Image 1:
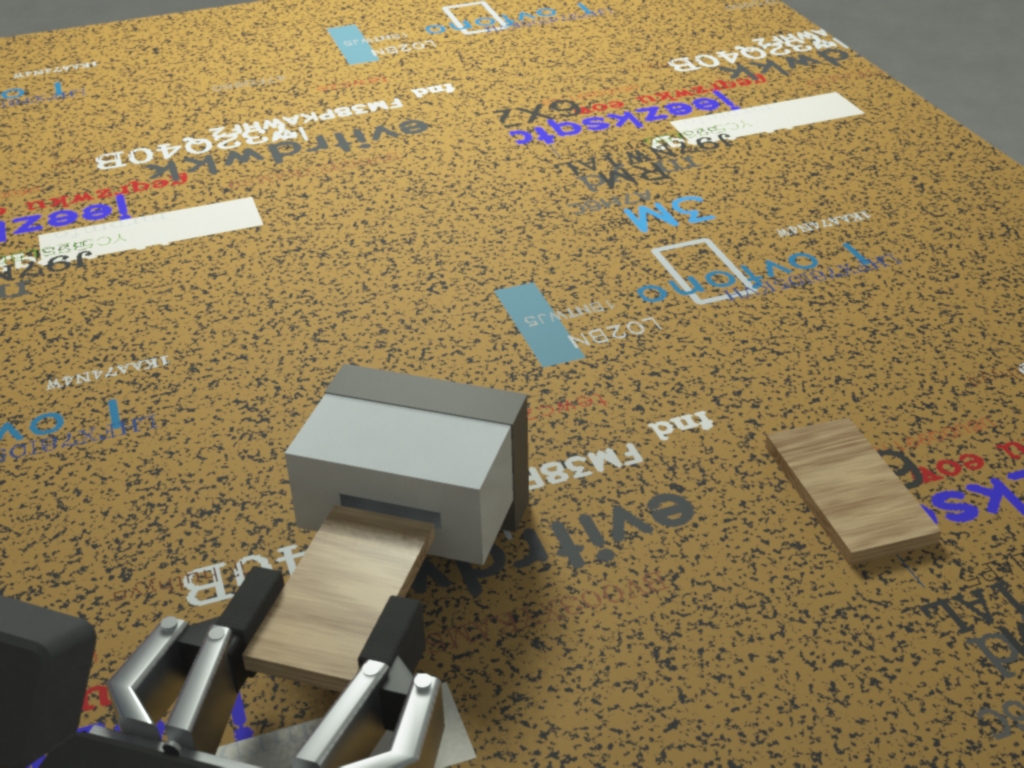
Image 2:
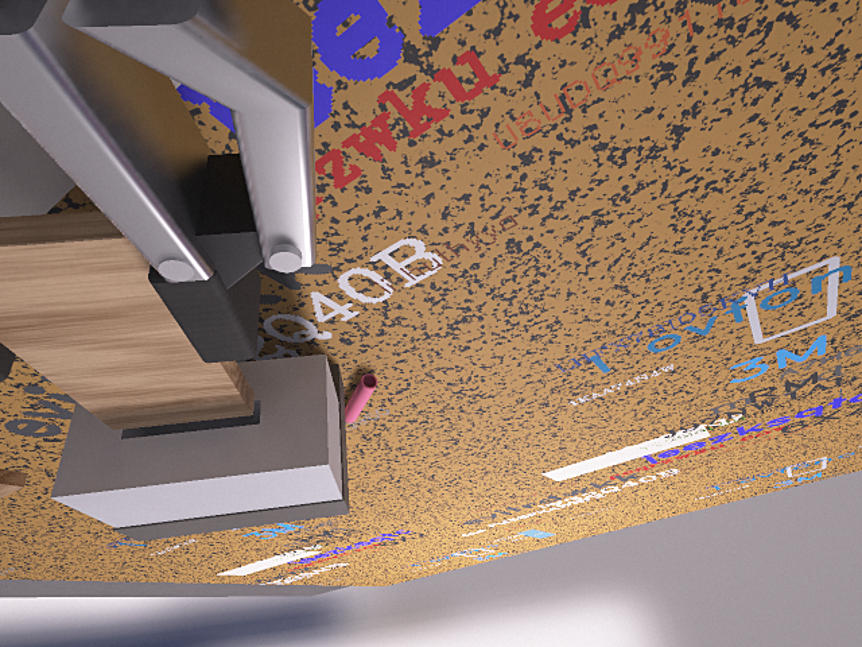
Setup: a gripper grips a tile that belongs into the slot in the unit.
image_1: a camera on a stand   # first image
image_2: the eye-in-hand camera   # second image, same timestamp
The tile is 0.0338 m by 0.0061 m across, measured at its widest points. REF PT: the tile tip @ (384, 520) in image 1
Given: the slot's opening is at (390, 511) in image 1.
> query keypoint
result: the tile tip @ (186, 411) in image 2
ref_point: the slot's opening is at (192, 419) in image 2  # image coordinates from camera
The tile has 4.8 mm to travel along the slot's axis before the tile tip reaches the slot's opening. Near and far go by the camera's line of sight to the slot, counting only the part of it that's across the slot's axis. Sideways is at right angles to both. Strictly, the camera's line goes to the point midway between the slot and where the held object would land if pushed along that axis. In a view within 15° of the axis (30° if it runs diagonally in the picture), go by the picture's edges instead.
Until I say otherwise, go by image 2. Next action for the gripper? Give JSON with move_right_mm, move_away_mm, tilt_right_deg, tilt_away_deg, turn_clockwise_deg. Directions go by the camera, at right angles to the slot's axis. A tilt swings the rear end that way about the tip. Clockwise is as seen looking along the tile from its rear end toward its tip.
{"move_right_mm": 0.0, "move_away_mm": 0.0, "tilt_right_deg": 0, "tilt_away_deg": 0, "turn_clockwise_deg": 0}
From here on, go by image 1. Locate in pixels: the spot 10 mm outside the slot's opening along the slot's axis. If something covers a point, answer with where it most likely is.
(378, 531)
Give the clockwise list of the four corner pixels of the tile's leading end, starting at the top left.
(334, 504), (434, 523), (435, 537), (336, 518)
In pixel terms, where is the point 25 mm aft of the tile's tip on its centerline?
(354, 574)
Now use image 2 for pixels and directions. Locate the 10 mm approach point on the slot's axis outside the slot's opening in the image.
(178, 403)
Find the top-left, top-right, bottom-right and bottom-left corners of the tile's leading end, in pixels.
(118, 408), (254, 394), (253, 415), (113, 430)
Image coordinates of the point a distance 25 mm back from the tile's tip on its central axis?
(143, 364)
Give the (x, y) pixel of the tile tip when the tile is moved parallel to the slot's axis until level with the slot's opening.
(192, 419)
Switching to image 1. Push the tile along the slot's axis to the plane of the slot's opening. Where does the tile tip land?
(390, 511)
